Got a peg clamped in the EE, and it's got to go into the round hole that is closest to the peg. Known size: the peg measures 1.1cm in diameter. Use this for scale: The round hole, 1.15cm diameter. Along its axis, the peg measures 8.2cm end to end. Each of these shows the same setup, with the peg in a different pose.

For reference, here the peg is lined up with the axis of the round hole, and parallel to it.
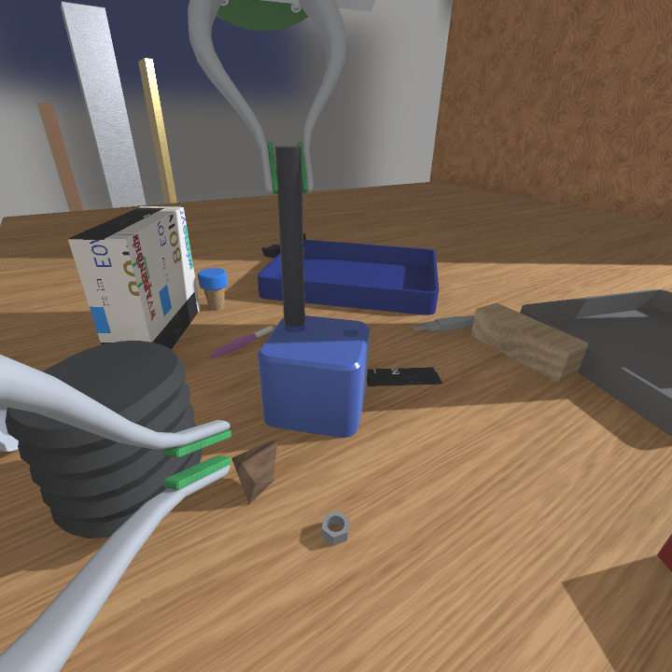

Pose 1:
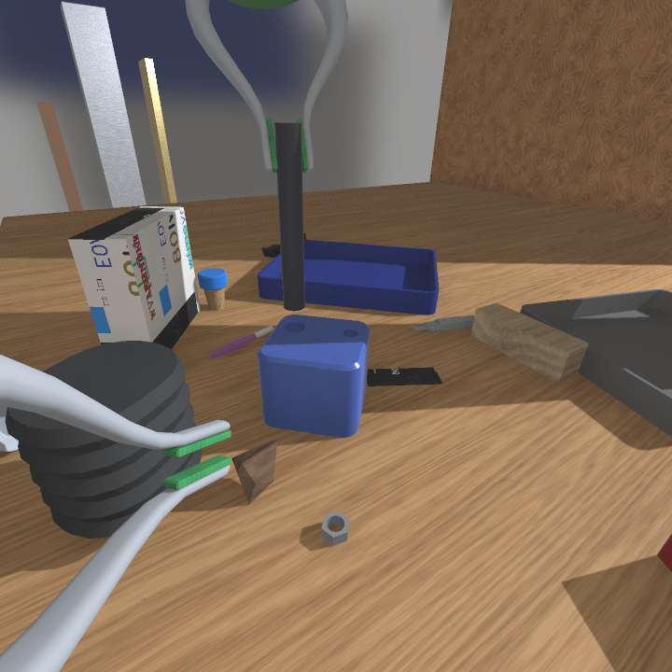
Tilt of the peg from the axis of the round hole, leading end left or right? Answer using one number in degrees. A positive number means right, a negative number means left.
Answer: 0

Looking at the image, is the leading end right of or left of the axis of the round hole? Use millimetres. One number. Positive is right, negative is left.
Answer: 0.1

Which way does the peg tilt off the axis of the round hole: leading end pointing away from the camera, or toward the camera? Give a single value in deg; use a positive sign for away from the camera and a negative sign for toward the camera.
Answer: 0
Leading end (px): (294, 306)
